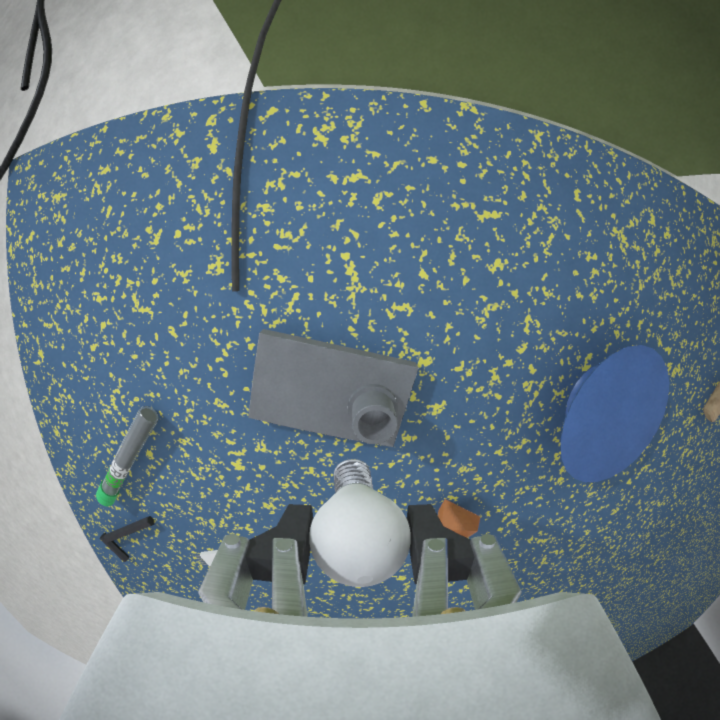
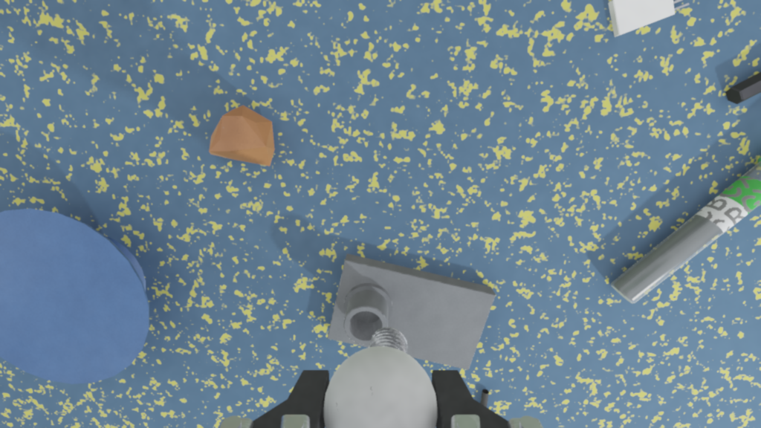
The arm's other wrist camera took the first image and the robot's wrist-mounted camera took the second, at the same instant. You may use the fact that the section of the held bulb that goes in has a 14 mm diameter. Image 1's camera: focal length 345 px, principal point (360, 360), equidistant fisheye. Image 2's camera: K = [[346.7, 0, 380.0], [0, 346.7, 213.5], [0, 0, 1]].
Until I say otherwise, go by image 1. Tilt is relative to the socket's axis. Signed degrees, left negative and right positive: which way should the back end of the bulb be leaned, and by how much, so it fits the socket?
-3.6°

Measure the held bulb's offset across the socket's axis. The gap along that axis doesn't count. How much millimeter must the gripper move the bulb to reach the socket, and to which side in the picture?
10.6 mm to the right

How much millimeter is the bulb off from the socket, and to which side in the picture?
10.6 mm to the left

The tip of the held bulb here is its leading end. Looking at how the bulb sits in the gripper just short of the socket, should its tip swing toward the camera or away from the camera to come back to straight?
Its tip should swing 4.8° away from the camera.

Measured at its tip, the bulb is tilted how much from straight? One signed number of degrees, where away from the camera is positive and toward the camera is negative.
-4.8°

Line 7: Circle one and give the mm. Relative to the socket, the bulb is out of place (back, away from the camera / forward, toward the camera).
Back, away from the camera, 6.9 mm

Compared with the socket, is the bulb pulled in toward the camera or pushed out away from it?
Pushed out

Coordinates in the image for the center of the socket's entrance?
(375, 425)

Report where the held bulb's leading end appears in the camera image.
(351, 471)

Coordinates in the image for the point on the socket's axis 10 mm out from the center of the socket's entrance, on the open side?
(376, 437)

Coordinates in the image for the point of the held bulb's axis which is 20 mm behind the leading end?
(356, 510)

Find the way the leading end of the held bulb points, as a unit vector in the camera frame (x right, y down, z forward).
[-0.10, -0.39, 0.91]

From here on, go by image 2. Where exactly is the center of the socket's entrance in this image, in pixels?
(365, 326)

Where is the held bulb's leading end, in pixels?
(388, 343)

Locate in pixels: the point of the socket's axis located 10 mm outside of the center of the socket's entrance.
(364, 340)

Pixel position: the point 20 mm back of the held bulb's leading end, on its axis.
(384, 378)

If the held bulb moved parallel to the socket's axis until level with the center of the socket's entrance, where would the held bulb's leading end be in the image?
(389, 311)

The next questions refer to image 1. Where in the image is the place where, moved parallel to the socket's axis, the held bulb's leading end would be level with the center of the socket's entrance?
(351, 440)

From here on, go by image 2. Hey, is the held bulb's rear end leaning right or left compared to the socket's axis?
Left

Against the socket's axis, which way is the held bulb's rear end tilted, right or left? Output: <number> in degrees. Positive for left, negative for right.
+4.2
